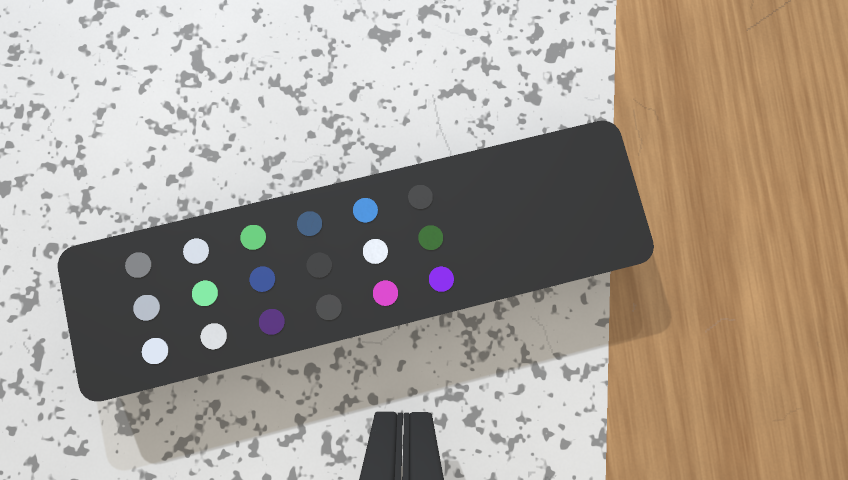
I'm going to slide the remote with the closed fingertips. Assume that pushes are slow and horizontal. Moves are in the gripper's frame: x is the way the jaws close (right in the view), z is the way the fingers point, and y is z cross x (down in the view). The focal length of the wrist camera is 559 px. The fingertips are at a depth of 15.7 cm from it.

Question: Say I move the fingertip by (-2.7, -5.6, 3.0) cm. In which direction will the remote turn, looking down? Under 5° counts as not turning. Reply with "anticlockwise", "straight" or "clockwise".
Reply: clockwise
